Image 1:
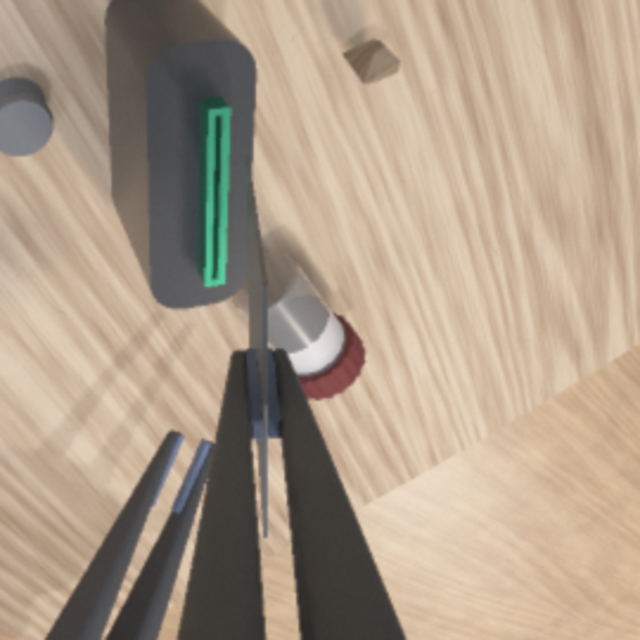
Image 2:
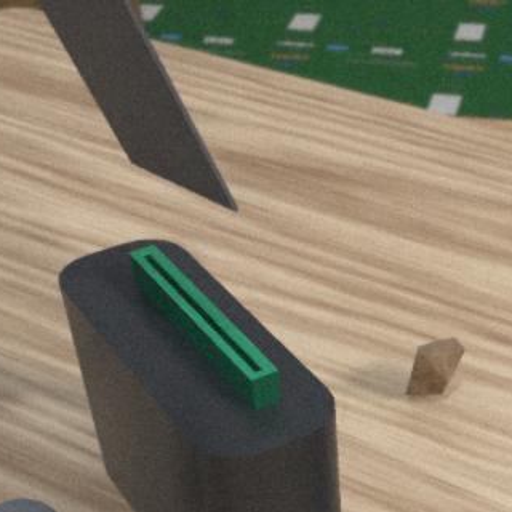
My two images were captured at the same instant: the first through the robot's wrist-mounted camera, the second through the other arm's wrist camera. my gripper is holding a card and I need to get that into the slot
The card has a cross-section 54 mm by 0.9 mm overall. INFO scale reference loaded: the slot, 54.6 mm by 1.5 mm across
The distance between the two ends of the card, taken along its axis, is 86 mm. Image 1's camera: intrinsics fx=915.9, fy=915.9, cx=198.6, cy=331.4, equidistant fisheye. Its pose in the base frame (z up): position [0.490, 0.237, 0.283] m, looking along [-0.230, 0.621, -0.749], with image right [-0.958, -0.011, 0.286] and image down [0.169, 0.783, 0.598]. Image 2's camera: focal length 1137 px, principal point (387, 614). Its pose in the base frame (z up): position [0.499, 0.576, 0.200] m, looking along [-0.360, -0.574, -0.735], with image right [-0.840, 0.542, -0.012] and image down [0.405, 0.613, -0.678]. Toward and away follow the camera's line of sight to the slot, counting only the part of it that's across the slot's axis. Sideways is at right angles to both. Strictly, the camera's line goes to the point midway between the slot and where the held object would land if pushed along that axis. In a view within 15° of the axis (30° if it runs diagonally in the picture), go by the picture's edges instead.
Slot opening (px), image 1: (217, 202)
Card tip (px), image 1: (249, 253)
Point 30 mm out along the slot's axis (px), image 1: (251, 257)
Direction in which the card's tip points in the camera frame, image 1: [0.01, -0.43, 0.90]
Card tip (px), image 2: (181, 185)
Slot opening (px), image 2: (198, 307)
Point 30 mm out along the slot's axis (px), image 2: (178, 174)
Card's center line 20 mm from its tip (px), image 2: (127, 89)
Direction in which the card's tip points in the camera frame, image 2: [0.38, 0.65, 0.66]
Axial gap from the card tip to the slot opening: 27.7 mm
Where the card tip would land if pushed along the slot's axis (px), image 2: (199, 307)
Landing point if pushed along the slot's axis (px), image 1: (217, 202)
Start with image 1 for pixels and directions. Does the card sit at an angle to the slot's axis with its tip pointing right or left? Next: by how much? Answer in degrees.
9 degrees right
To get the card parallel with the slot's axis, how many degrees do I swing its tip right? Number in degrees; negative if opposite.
-9
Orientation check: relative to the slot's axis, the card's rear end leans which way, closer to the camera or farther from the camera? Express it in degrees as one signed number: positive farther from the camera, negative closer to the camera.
-20
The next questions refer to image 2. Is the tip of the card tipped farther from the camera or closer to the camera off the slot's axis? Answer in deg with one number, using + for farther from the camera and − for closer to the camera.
-6
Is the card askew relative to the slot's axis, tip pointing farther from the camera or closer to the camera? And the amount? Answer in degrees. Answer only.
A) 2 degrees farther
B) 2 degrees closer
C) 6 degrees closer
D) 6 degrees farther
C
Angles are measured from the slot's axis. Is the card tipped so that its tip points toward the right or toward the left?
Its tip points toward the right.
